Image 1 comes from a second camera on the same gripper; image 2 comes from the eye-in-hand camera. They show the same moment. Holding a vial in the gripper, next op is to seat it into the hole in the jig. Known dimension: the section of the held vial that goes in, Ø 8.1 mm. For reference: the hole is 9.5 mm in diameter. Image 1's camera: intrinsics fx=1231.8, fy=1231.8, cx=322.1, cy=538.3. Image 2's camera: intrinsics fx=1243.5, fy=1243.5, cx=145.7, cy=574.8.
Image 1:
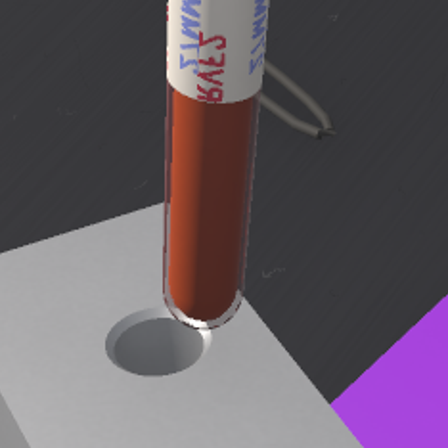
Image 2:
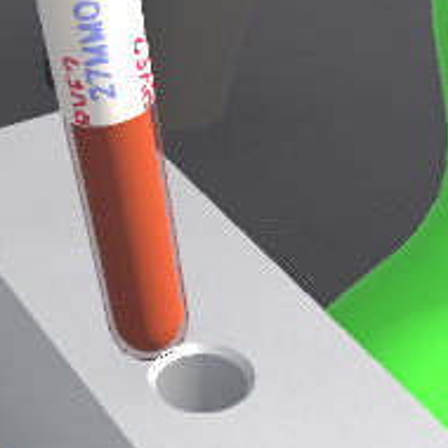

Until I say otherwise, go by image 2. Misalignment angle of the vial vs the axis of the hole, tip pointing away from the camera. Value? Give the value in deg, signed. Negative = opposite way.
-1
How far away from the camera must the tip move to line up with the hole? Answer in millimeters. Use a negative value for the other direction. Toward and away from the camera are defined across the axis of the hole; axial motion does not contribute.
-0.4
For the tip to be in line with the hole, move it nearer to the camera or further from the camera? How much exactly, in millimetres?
Nearer, 0.4 mm
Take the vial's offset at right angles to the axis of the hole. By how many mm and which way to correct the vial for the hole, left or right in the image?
4.8 mm right
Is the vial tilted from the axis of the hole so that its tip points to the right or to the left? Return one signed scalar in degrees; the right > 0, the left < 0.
8
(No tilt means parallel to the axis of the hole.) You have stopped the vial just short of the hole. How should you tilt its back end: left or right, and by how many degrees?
Right, 8°
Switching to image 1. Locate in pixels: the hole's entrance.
(158, 340)
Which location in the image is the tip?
(201, 319)
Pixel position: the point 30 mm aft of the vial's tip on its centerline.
(216, 43)
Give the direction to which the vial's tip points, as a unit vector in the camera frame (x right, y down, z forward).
[-0.12, 0.64, 0.76]
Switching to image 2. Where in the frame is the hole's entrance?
(201, 376)
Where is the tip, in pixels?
(154, 351)
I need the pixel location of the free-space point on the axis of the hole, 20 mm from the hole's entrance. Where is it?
(204, 206)
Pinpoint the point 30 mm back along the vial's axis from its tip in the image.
(100, 67)
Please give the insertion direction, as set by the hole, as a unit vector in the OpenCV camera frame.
[0.02, 0.65, 0.76]
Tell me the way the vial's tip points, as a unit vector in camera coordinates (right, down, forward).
[0.15, 0.66, 0.74]
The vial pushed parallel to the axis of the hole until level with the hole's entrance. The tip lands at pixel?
(154, 374)
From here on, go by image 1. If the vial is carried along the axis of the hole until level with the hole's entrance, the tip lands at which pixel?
(204, 342)
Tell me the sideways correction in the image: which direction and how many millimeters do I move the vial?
Left, 4.7 mm
